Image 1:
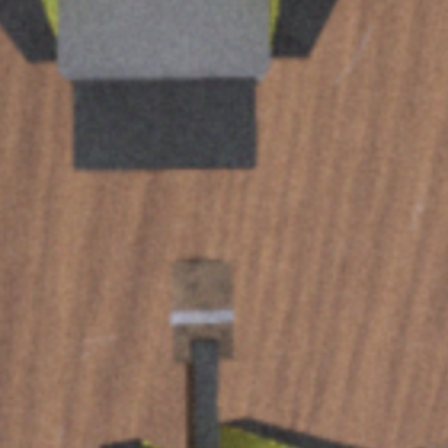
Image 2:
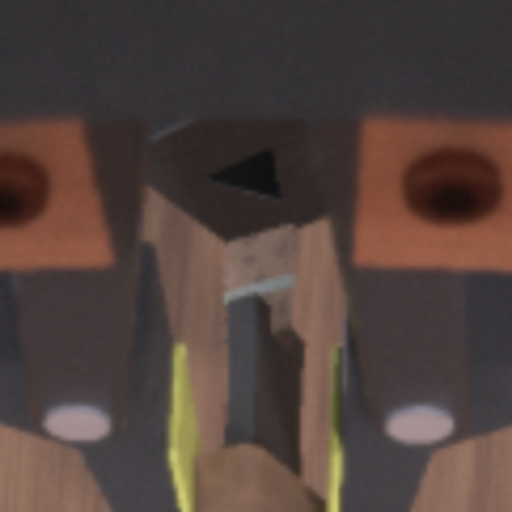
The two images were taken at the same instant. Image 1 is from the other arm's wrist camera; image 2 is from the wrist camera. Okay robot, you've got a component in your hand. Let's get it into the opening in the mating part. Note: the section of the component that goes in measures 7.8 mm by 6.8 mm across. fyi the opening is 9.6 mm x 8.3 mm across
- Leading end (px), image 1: [199, 260]
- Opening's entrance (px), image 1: [168, 170]
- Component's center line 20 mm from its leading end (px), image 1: [201, 412]
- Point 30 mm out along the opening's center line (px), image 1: [172, 399]
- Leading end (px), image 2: [270, 243]
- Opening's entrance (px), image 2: [251, 176]
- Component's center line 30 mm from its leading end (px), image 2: [262, 506]
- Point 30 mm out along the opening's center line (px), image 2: [241, 412]
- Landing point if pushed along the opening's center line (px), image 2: [273, 159]
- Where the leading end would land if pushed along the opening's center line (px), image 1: [198, 169]

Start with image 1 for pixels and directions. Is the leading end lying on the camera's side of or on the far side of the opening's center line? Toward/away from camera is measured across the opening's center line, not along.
Camera's side
